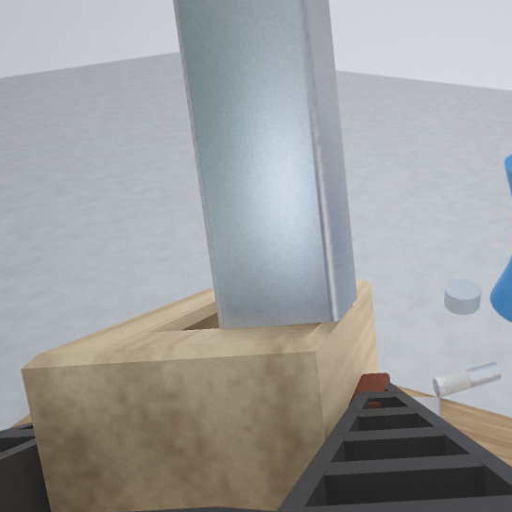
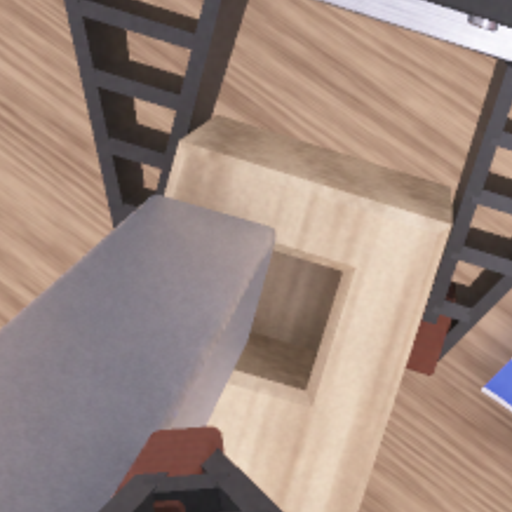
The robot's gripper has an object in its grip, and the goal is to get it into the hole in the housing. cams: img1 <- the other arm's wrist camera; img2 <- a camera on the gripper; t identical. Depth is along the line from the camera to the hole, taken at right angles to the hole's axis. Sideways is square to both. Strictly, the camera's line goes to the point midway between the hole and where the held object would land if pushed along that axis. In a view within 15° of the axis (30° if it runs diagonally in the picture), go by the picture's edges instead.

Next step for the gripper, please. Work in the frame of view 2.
Shift the object 9 mm to the right and 7 mm toward the bottom of the picture. Then push it straight in.
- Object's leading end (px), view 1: (295, 311)
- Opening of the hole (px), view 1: (247, 311)
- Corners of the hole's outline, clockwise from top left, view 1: (162, 329), (219, 302), (314, 297), (281, 322)
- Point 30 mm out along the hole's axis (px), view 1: (226, 152)
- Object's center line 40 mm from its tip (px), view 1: (269, 84)
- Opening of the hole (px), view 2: (259, 316)
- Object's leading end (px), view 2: (198, 271)
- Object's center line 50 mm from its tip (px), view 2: (103, 401)
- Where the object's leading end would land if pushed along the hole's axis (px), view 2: (198, 271)
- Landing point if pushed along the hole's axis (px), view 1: (296, 313)
